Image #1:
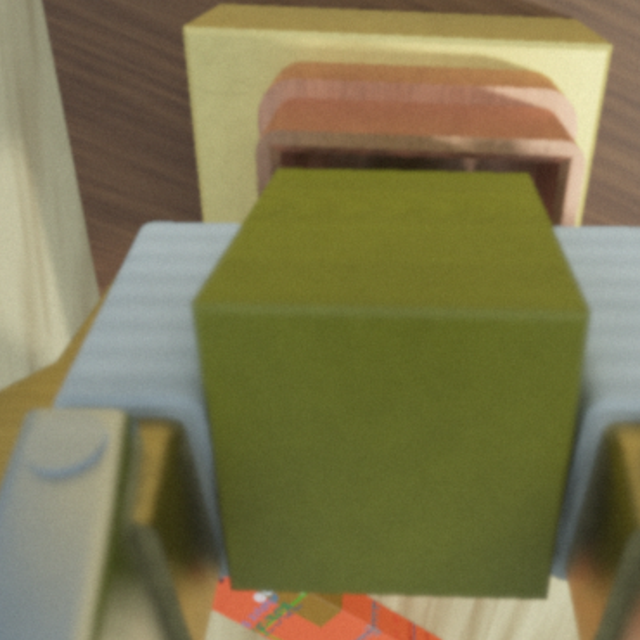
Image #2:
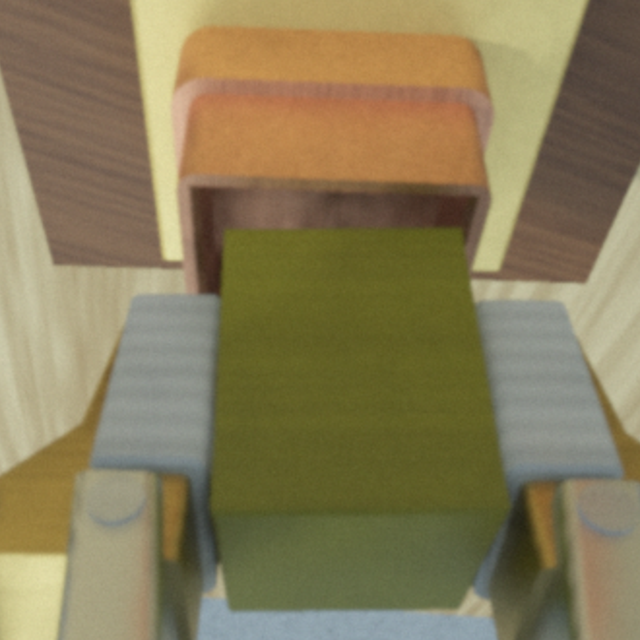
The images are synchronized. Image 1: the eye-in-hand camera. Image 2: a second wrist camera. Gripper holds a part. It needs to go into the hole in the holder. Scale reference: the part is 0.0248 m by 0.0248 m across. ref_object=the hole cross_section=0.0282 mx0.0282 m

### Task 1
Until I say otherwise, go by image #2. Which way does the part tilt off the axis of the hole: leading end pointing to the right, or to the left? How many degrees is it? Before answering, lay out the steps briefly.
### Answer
Leading end at (337, 300)
30 mm back along its center line: (350, 543)
If it were straight, that would be at (342, 537)
The difference has a component of 7.7 px to the right
At about 10.52 px/mm, that's 7.7 / 10.52 = 0.7 mm
Its back end leans asin(0.7 / 30) = 1° that way, so its leading end points to the left
=> 1° left
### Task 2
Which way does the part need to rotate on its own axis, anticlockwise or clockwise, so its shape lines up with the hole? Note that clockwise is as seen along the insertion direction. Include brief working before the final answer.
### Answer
Across its leading end, its midline runs from (234, 300) to (439, 299)
Matched to the hole, that would run from (234, 298) to (439, 301)
So it's rolled about 2° anticlockwise
=> clockwise
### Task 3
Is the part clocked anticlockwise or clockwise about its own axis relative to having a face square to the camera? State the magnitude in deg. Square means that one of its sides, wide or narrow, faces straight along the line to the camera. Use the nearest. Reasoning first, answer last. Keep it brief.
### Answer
Across its leading end, its midline runs from (234, 300) to (439, 299)
Square to the camera, that would run from (235, 305) to (440, 294)
So it's rolled about 5° clockwise
=> 5° clockwise
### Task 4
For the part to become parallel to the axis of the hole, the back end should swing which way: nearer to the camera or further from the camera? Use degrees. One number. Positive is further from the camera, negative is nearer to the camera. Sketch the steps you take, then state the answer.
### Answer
If it were straight, the part would be seen about 48° from end-on
It's seen about 51° from end-on
Its back end leans 51 - 48 = 3° further from the camera, so its leading end points nearer to the camera
=> -3
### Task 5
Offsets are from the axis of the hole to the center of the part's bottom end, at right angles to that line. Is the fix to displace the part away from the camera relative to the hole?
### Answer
No
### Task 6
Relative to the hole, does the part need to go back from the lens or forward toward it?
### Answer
Forward toward the lens, 0.9 mm.
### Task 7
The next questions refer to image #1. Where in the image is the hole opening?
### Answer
(413, 287)
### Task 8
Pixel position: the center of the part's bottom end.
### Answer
(401, 284)
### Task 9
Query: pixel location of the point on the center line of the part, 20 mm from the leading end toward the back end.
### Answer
(394, 379)
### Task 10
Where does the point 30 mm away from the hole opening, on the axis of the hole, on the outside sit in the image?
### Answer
(419, 465)
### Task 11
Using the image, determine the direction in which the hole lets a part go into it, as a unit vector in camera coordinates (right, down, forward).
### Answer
[0.00, -0.53, 0.85]
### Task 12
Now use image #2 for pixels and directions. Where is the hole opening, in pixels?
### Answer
(325, 288)
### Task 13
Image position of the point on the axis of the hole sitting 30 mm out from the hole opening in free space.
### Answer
(328, 523)
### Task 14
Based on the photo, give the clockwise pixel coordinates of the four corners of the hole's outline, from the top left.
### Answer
(198, 192), (469, 201), (426, 365), (210, 358)
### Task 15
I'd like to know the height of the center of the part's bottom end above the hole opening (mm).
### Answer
1.0
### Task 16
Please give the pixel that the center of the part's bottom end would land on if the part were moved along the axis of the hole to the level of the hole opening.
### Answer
(337, 293)
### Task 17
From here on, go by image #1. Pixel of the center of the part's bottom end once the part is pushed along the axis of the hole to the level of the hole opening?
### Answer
(401, 280)
